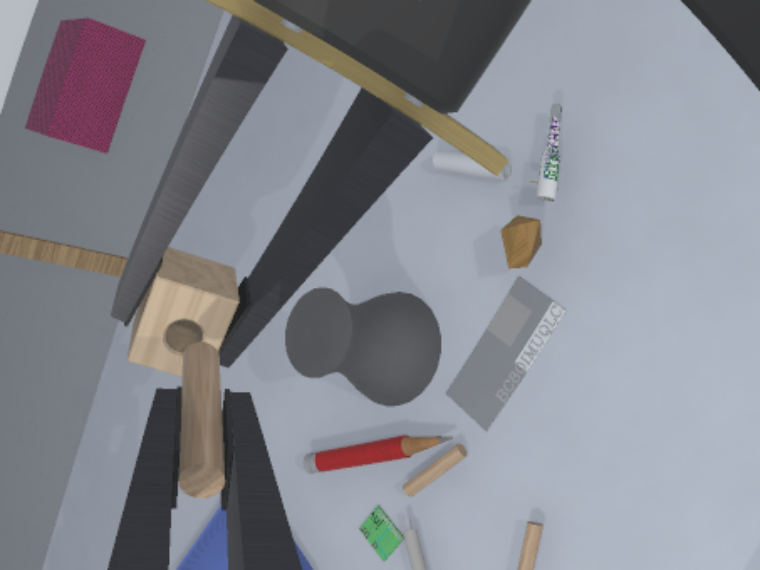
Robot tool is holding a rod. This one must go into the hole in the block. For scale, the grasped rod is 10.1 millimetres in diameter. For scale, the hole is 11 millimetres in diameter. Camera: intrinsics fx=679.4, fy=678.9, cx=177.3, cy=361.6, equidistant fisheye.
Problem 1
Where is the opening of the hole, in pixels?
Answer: (184, 337)
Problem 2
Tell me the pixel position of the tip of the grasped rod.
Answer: (201, 357)
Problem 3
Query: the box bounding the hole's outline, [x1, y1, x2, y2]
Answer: [165, 321, 203, 353]
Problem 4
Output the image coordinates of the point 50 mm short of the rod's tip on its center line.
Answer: (201, 479)
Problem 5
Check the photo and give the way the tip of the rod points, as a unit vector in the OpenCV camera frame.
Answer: [0.02, -0.53, 0.85]
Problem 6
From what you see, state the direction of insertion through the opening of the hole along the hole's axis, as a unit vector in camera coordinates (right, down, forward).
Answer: [0.02, -0.53, 0.85]
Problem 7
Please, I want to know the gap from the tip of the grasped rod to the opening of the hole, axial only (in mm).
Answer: 9.9 mm
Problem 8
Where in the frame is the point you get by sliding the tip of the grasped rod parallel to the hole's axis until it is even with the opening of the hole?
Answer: (200, 339)
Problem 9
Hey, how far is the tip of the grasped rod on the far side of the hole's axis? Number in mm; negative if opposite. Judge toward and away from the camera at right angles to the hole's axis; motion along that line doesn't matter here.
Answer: 0.6
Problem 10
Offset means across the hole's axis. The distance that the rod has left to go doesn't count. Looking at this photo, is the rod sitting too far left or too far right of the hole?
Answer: It's sitting too far right.
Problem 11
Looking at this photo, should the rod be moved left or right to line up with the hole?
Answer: It should be moved left.
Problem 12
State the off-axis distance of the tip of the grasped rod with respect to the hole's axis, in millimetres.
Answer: 4.8 mm
